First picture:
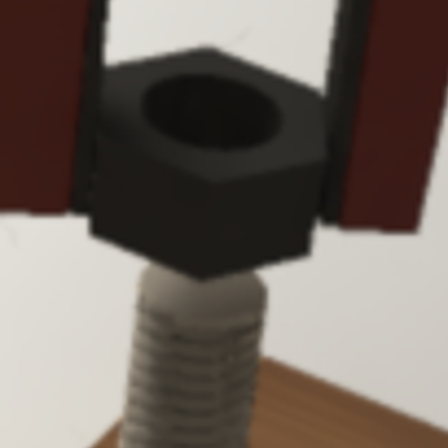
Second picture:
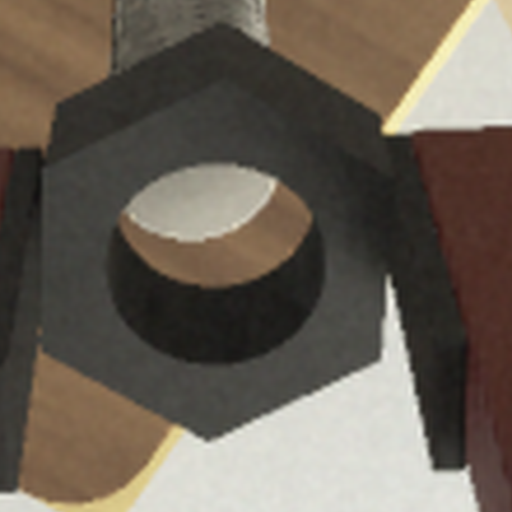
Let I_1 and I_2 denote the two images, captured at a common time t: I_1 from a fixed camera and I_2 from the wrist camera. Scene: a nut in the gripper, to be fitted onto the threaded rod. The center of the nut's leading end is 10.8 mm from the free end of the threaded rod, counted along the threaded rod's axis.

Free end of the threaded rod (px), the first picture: (203, 284)
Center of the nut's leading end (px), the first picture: (197, 212)
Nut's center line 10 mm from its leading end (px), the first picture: (207, 139)
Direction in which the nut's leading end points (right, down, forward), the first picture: [-0.16, 0.73, 0.67]
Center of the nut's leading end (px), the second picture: (215, 193)
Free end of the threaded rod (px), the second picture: (191, 159)
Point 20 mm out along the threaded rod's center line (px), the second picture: (192, 259)
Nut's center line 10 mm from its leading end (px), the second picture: (215, 246)
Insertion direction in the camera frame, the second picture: [-0.07, -0.33, 0.94]
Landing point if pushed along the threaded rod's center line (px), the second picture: (213, 143)
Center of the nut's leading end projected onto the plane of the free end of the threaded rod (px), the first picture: (188, 290)
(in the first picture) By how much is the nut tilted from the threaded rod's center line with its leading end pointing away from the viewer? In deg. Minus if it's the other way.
0
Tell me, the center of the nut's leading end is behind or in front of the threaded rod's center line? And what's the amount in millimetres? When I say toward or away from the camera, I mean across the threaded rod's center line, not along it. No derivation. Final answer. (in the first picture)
In front, 2 mm
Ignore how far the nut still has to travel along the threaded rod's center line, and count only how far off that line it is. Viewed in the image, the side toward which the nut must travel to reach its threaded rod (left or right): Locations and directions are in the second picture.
Left
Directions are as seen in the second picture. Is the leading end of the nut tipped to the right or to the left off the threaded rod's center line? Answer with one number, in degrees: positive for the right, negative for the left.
1
